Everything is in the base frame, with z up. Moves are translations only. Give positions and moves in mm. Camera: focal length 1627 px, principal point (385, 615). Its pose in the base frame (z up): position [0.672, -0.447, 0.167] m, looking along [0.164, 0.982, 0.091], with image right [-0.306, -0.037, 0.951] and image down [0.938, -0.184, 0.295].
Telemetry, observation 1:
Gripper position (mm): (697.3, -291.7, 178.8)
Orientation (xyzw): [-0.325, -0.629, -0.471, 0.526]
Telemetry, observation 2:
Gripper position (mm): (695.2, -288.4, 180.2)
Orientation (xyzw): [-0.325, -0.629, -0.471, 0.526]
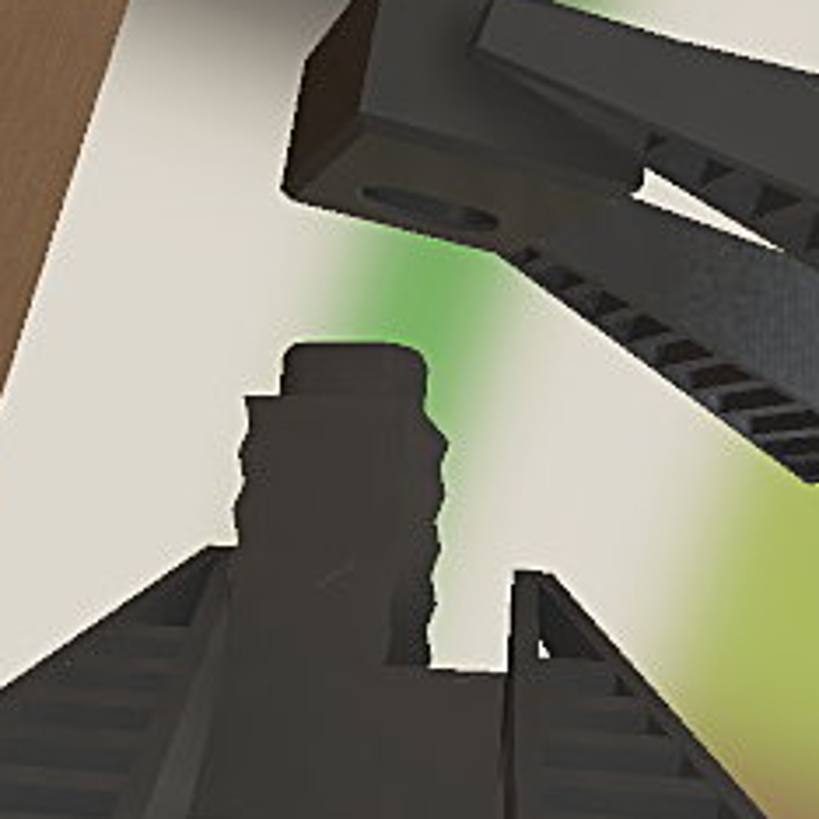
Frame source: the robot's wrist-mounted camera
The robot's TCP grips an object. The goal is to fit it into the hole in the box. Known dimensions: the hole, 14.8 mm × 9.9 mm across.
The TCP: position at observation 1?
(697.3, -291.7, 178.8)
